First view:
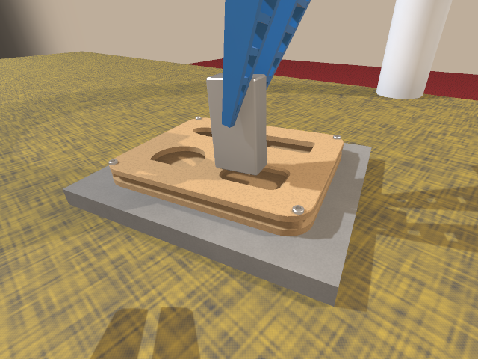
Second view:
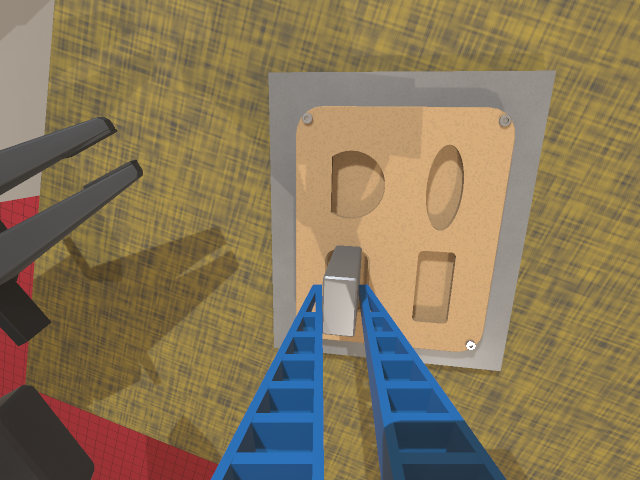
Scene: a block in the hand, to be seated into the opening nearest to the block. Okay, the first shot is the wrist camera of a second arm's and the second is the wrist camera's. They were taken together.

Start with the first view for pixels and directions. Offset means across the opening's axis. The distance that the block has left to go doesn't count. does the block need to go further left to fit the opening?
no
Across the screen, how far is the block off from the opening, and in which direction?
7.0 mm to the left
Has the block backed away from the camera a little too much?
Yes
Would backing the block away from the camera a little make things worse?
Yes
